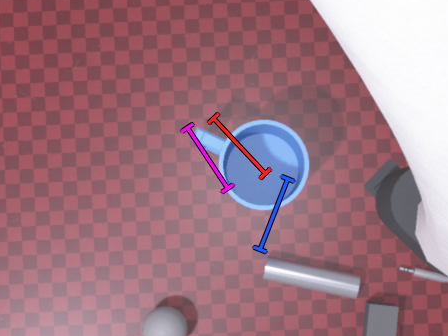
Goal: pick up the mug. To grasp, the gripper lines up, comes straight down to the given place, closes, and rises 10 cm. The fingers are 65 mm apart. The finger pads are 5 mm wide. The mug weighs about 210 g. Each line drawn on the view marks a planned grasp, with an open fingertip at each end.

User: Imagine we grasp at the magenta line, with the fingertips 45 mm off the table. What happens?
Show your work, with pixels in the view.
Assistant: Open fingertips: (187, 127) and (227, 188)
Way in: a finger hits the mug at (228, 191).
Answer: A finger hits the mug on the way in.
